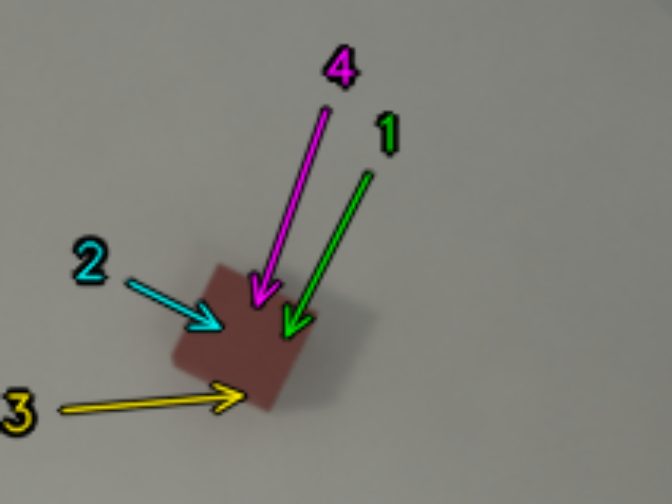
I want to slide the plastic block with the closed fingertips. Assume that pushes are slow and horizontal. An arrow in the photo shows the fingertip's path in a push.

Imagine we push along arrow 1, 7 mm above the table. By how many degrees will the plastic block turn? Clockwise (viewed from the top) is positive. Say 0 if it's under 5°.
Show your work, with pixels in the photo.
The push goes from (368, 174) to (287, 334).
In the photo, it goes mostly down.
The center of mass is at (244, 339).
The push's line passes right of the center of mass.
Pushing down, right of the center of mass, turns it clockwise.
Answer: 33
